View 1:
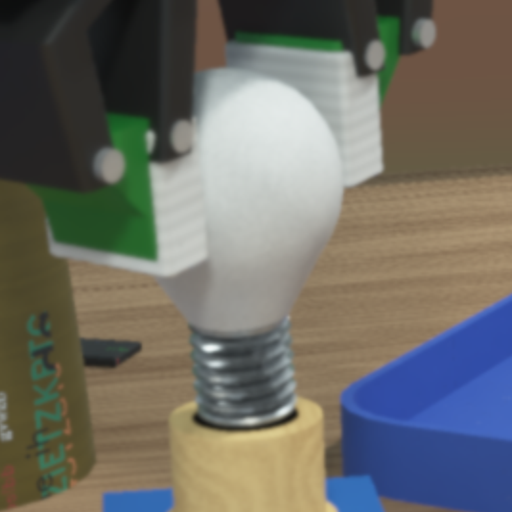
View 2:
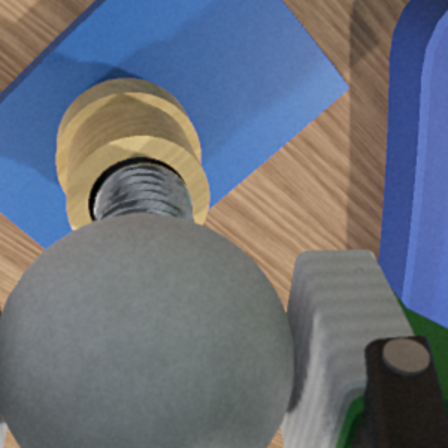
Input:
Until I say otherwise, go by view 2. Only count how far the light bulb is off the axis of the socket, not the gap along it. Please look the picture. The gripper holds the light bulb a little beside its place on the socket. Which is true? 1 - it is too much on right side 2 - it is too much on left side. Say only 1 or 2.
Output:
1

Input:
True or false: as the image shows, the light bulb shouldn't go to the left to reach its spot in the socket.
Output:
False

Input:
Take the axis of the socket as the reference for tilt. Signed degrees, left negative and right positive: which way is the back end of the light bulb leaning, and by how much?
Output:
-7°
